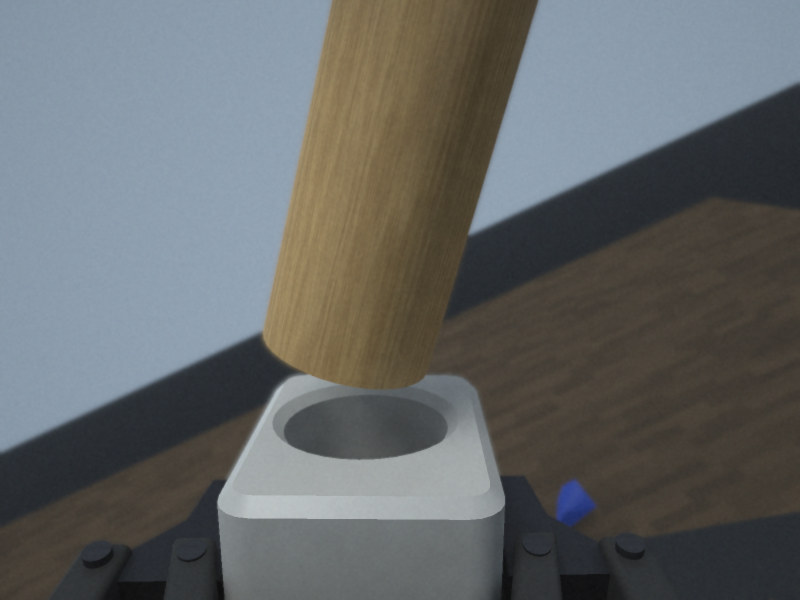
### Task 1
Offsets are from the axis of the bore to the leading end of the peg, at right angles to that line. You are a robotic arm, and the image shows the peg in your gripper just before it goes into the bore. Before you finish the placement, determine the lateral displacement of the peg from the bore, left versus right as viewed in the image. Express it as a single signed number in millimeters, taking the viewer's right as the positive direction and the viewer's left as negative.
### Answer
-3.4 mm
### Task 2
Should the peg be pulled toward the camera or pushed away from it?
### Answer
pushed
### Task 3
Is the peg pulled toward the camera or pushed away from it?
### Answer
pulled
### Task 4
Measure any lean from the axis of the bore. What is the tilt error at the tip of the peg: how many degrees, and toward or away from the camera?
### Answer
6° away from the camera
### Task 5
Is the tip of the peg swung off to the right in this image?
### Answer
No.
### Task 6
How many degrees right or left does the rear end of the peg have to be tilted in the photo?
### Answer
14° left.
